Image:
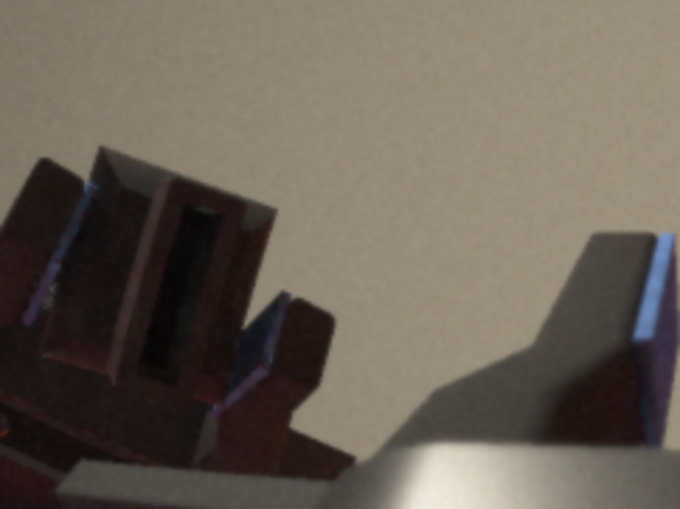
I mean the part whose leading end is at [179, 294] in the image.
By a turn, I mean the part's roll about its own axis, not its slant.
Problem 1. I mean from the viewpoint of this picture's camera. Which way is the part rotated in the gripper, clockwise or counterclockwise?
counterclockwise
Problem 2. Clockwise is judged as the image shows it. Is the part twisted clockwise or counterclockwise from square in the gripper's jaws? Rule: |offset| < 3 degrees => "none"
counterclockwise
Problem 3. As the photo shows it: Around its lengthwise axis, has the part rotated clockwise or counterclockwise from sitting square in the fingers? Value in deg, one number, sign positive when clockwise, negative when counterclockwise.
-10
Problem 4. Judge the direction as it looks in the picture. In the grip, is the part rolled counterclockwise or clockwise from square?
counterclockwise
